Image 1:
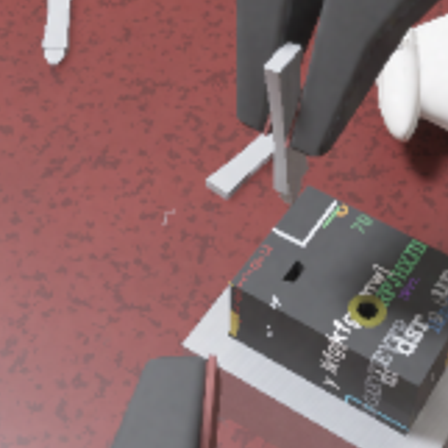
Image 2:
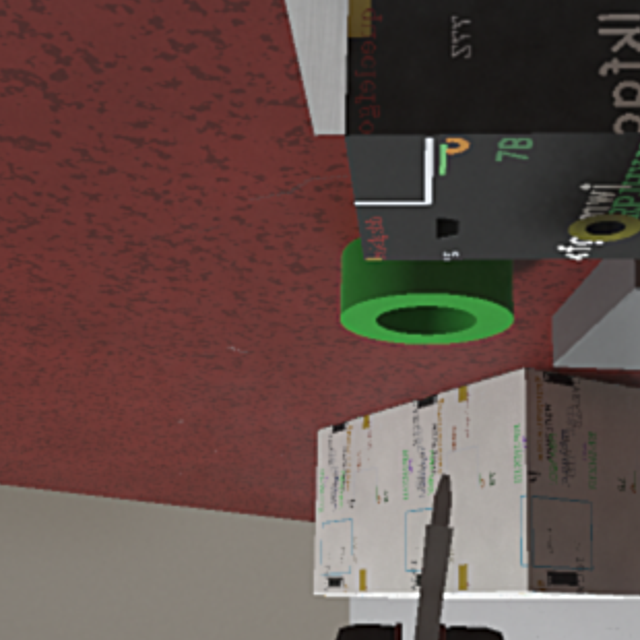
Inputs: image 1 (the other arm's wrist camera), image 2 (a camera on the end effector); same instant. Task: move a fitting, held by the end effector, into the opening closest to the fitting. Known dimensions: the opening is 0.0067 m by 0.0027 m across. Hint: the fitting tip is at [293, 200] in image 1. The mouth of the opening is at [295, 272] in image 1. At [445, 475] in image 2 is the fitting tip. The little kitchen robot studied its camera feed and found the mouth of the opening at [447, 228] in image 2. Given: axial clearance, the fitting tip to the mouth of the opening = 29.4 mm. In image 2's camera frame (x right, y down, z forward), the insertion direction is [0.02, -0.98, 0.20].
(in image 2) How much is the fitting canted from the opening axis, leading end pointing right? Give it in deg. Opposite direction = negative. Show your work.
Leading end at [445, 475]
10 mm back along its center line: [435, 560]
If it were straight, that would be at [445, 561]
The difference has a component of 10.0 px left
At about 8.65 px/mm, that's 10.0 / 8.65 = 1.2 mm
Its rear end leans asin(1.2 / 10) = 7° that way, so its leading end points right
=> 7
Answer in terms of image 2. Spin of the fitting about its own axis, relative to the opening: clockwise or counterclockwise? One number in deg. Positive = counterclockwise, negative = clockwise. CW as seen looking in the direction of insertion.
0
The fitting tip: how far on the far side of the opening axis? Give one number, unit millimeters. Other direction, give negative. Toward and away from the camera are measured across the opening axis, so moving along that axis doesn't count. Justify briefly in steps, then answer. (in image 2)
Image 2: leading end at [445, 475], opening at [447, 228]
Image 1: leading end at [293, 200], opening at [295, 272]
Let g be the gap along the axis, d the offset away from image 2's camera, and s the offset to the right in image 2
s ≈ -0.1 mm
In image 2 it looks 28.7 mm out along the axis: 0.93 g + 0.37 d = 28.7
In image 1 it looks 14.5 mm out along the axis: 0.58 g - 0.73 d - 0.35 s = 14.5
Solving: g = 29.4 mm, d = 3.6 mm
=> 3.6
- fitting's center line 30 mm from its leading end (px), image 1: [285, 92]
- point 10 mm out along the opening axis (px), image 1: [297, 245]
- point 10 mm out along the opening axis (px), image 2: [447, 308]
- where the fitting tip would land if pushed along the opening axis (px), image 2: [446, 240]
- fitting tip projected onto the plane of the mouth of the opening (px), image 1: [286, 283]
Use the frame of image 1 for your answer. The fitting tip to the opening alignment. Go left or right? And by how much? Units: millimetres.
right, 1.7 mm
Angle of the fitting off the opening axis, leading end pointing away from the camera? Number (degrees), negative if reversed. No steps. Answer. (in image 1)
-3
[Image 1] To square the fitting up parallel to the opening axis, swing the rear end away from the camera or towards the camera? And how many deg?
towards, 3 degrees
